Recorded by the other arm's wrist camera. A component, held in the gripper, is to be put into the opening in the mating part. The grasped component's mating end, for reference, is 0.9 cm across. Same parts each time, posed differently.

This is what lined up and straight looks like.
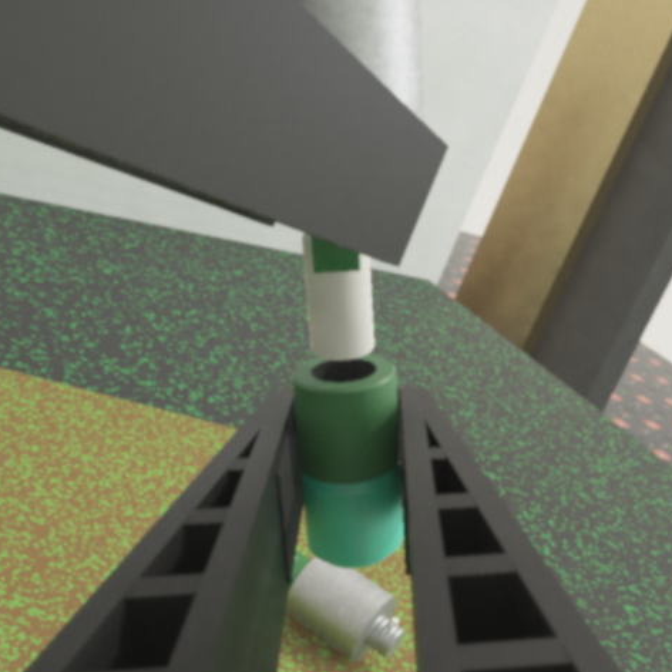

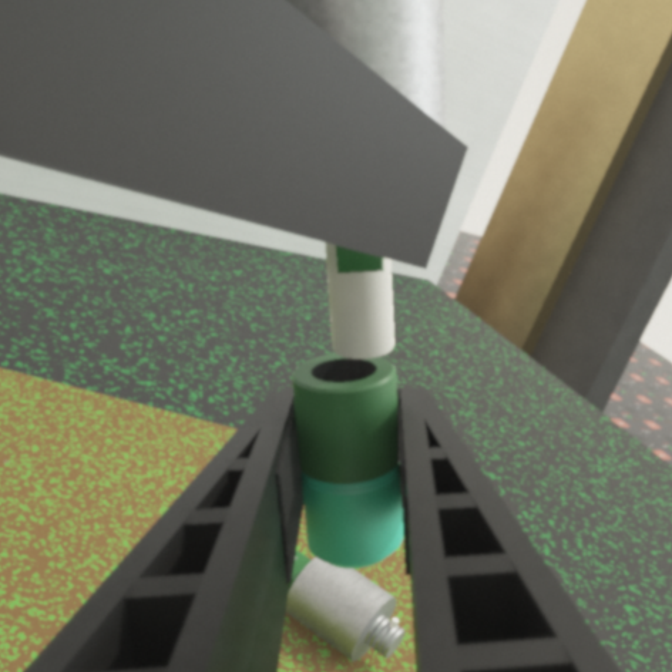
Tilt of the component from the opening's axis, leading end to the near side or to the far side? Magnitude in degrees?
0.0 degrees
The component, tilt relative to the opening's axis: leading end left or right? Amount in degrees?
0.0 degrees
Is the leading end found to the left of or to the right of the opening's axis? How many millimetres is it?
Right, 3 mm
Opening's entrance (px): (344, 369)

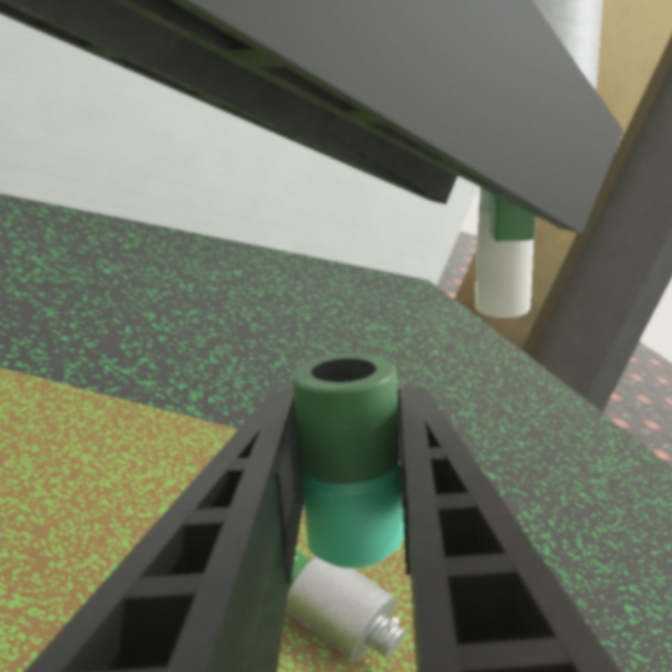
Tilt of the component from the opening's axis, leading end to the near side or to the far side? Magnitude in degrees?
Far side, 1.9 degrees
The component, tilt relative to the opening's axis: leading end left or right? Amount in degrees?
Left, 1.6 degrees
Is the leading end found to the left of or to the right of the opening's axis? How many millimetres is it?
Right, 25 mm
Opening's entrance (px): (344, 369)

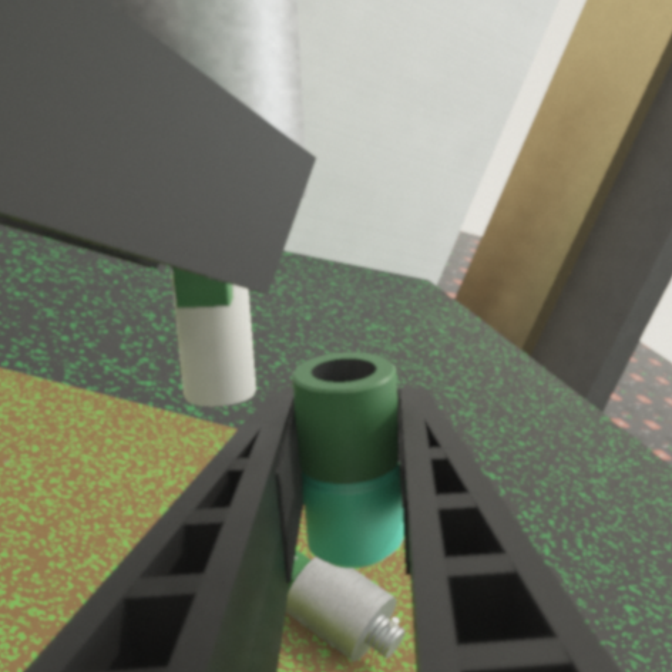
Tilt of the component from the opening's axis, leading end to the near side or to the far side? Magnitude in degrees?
Near side, 3.8 degrees
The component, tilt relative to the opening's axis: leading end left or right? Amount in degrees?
Left, 1.5 degrees
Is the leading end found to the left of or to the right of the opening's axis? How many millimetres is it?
Left, 17 mm
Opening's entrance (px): (344, 369)

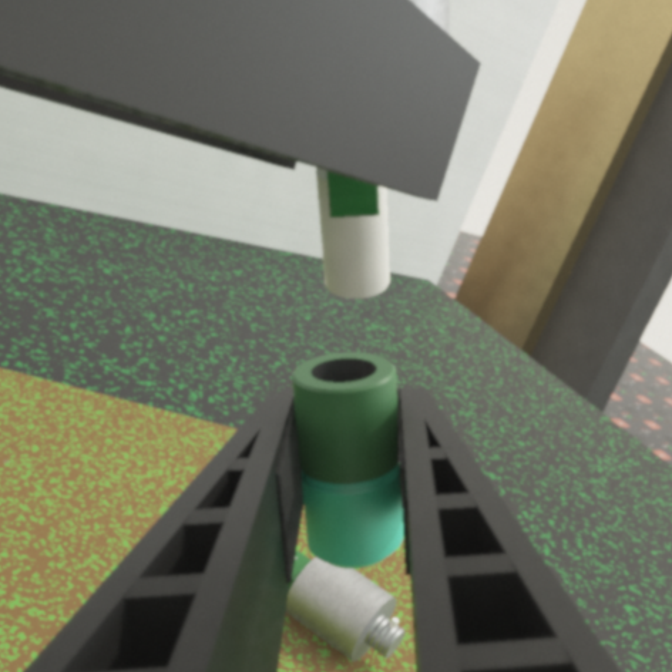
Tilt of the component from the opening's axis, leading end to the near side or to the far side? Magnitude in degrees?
Far side, 12.3 degrees
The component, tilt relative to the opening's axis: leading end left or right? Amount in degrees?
0.0 degrees
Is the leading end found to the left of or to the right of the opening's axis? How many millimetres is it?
Right, 3 mm
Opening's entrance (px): (344, 369)

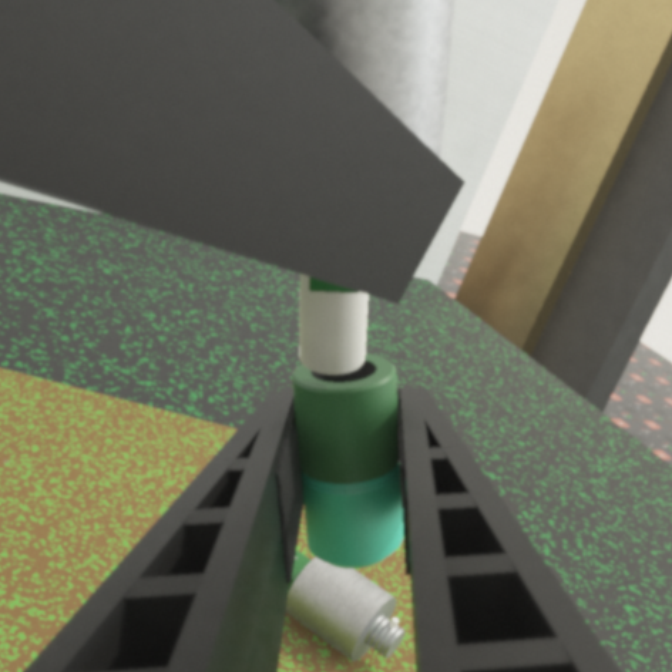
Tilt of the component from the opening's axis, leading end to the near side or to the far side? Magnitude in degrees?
Far side, 7.3 degrees
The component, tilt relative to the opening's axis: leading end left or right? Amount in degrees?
Left, 5.3 degrees
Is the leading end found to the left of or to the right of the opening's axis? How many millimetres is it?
Left, 2 mm
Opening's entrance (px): (344, 369)

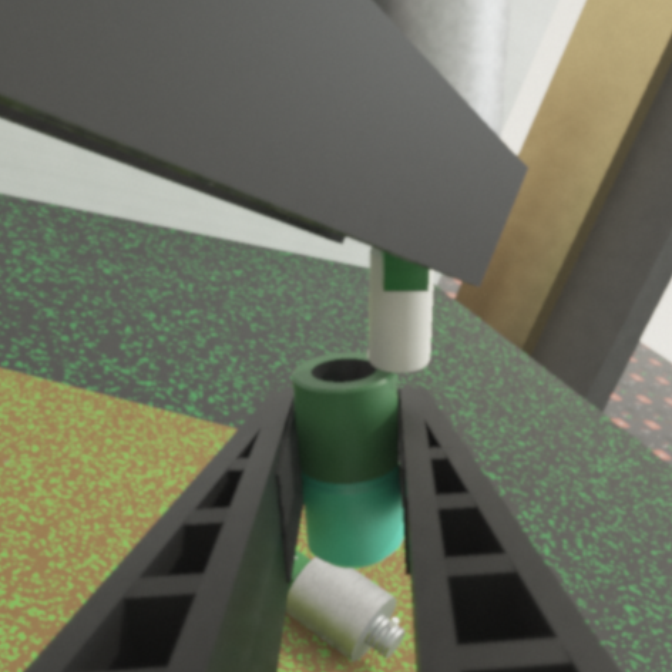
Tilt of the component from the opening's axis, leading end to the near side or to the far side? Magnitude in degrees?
Far side, 3.6 degrees
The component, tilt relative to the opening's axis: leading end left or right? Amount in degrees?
Left, 3.6 degrees
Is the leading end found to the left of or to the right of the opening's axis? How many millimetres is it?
Right, 8 mm
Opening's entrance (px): (344, 369)

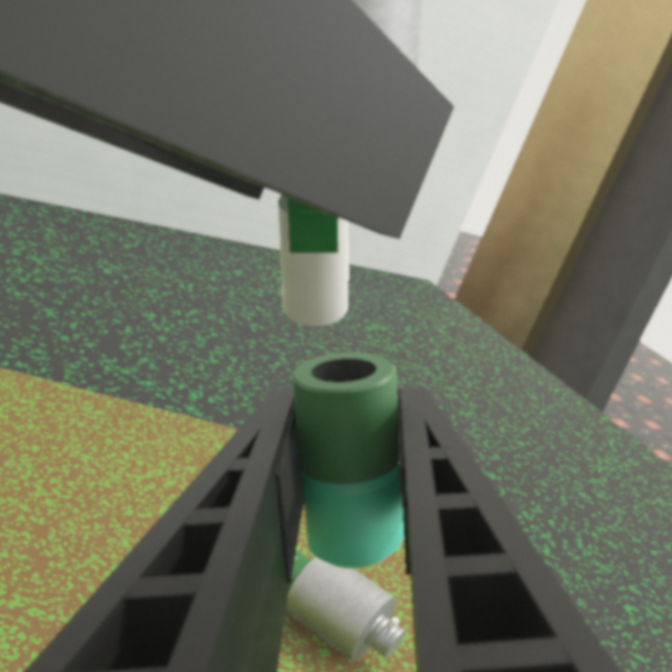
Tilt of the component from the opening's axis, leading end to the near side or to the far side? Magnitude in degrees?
Far side, 16.3 degrees
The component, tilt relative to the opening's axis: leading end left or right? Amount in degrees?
Left, 2.9 degrees
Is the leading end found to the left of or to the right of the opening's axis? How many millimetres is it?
Left, 3 mm
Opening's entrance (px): (344, 369)
